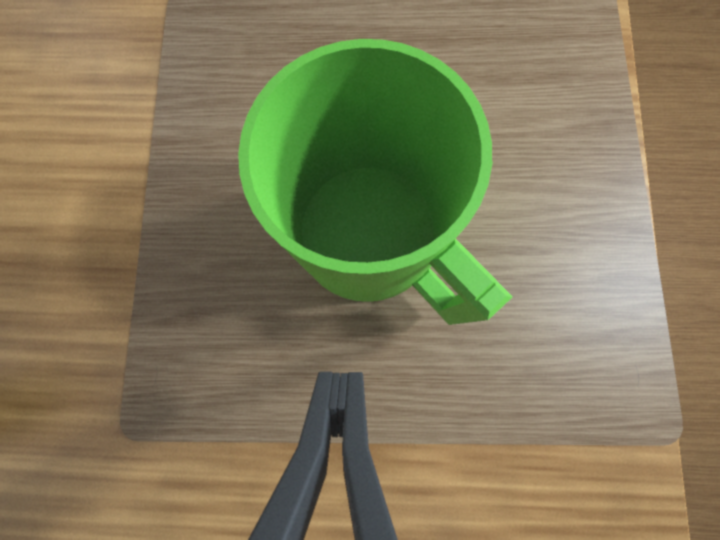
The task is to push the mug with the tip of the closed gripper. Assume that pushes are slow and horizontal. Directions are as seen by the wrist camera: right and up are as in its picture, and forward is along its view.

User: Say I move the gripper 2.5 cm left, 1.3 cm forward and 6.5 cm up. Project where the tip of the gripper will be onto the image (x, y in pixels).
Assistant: (275, 198)

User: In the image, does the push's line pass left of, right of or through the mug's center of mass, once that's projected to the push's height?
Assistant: Left of it

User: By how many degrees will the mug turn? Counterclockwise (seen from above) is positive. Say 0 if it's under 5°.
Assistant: -31

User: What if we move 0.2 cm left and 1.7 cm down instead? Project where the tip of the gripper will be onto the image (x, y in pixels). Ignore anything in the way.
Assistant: (336, 436)

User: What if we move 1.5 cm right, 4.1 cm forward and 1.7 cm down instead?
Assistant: (379, 394)

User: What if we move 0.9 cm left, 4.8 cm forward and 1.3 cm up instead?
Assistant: (326, 324)

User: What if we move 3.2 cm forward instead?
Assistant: (345, 361)
